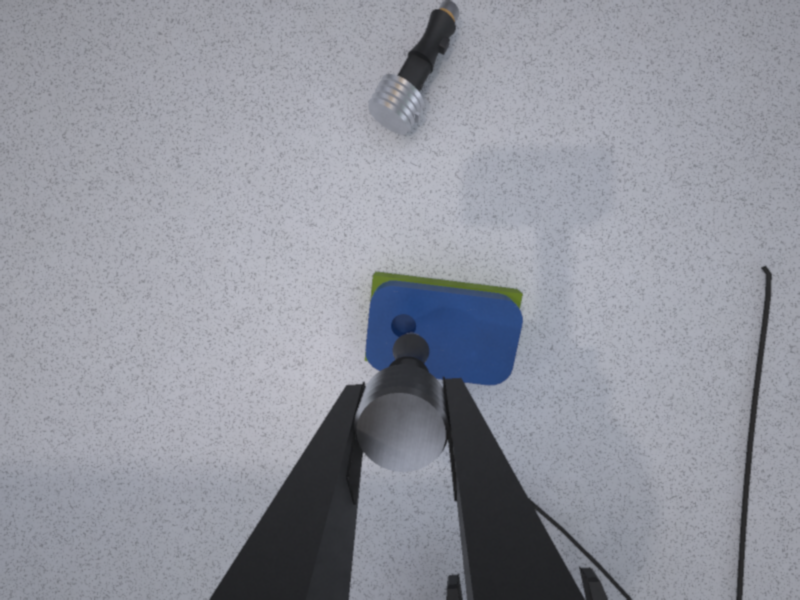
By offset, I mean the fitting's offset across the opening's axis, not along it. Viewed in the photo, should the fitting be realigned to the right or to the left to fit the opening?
Left

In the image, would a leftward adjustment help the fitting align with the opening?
Yes
